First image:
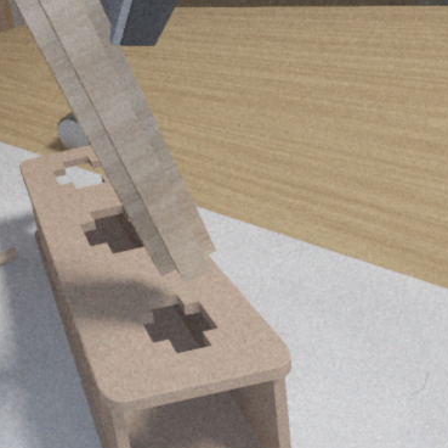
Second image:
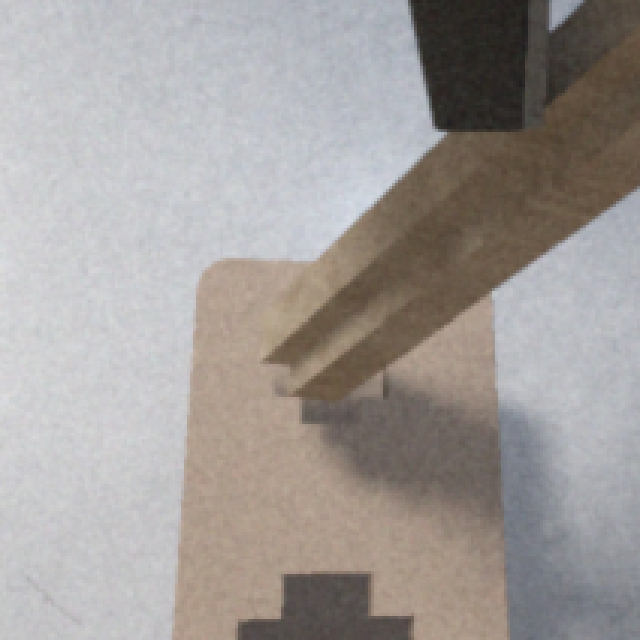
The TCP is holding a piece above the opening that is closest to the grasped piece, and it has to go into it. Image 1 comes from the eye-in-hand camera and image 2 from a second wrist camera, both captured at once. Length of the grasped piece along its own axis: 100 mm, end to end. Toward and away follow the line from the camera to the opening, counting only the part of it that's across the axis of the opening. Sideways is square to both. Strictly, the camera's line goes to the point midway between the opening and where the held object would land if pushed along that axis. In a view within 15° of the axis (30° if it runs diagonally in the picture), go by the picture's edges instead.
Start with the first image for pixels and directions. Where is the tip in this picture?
(181, 253)
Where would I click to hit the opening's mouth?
(176, 321)
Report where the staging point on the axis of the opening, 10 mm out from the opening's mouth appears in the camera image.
(172, 291)
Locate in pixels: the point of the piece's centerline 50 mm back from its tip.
(109, 109)
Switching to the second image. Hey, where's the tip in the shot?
(314, 344)
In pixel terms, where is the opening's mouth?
(331, 366)
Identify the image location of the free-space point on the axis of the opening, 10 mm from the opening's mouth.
(339, 350)
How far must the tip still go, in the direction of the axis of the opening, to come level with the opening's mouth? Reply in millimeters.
19.5 mm
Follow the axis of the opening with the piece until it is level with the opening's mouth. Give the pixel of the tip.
(300, 377)
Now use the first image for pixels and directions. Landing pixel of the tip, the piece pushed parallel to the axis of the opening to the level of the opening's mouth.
(190, 312)
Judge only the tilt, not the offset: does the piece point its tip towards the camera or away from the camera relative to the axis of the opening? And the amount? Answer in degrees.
Away, 11°
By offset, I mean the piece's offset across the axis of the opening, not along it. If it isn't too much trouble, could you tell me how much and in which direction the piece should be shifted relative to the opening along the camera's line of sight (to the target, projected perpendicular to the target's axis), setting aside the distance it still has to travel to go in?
3.5 mm toward the camera
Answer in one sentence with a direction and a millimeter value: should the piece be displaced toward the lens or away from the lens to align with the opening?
It should be displaced 3.5 mm toward the lens.
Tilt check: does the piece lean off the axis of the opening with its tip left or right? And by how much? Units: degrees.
Right, 13°
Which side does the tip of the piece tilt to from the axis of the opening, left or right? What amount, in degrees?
Right, 13°
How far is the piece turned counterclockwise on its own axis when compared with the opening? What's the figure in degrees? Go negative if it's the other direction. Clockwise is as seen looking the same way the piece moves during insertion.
-2
